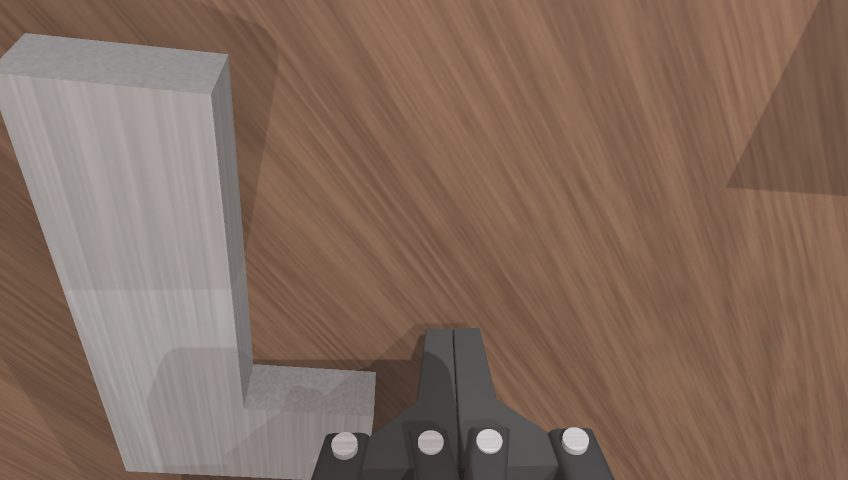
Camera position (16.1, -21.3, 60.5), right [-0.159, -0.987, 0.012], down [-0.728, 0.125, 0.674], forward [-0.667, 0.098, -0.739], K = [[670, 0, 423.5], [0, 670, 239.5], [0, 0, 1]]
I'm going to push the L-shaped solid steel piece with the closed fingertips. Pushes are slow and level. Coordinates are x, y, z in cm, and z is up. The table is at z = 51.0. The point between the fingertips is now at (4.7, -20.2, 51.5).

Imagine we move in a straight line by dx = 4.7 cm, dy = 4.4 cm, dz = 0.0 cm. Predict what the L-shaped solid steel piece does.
It slides, and turns counterclockwise by about 20° (seen from above).

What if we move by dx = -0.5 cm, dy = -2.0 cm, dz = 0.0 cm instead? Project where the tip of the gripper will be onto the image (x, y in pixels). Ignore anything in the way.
(545, 352)
